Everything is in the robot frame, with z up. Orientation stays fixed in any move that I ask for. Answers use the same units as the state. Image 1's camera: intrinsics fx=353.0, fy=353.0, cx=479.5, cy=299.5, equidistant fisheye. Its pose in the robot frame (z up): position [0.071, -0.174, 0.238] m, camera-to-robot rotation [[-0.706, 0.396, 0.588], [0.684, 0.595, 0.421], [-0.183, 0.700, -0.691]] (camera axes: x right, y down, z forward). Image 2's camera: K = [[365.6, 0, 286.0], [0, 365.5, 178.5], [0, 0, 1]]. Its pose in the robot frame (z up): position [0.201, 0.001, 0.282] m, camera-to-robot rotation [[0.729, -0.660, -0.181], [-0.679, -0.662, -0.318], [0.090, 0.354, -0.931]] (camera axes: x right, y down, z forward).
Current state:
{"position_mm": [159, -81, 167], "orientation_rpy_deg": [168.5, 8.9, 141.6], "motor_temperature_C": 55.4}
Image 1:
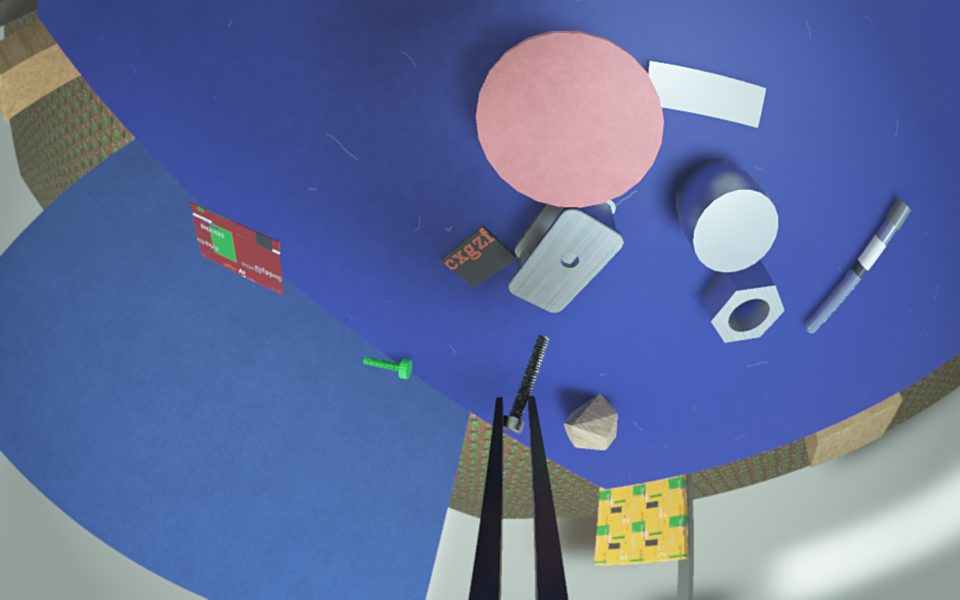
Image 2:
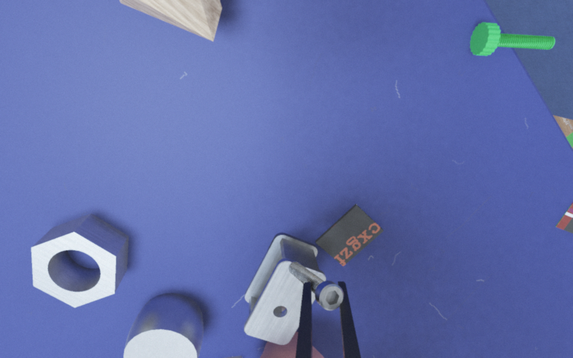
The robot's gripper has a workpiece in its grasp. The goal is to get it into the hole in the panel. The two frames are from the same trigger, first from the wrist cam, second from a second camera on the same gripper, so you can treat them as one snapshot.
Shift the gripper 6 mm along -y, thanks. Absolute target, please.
[159, -87, 167]
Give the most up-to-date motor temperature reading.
55.4 C
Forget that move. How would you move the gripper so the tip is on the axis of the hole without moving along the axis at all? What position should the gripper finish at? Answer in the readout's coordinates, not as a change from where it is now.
[131, -102, 167]
